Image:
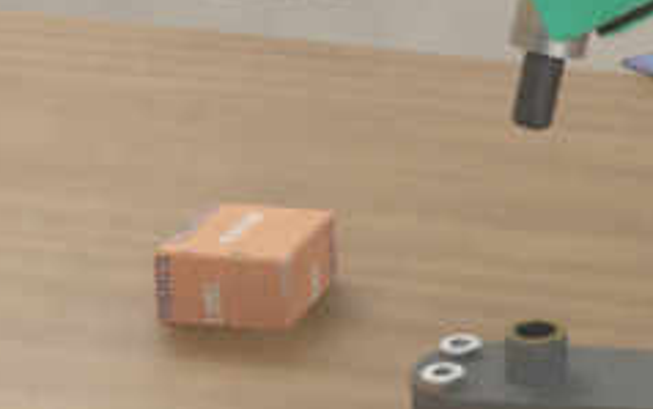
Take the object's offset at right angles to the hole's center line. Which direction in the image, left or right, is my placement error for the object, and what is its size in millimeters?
Left, 0.8 mm
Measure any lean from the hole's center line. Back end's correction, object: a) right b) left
b
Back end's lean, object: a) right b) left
a
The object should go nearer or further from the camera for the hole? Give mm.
Further, 3.8 mm.
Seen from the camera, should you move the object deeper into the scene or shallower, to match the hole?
Deeper
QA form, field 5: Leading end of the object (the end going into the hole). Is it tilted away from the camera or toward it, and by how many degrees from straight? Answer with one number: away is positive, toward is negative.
-9°
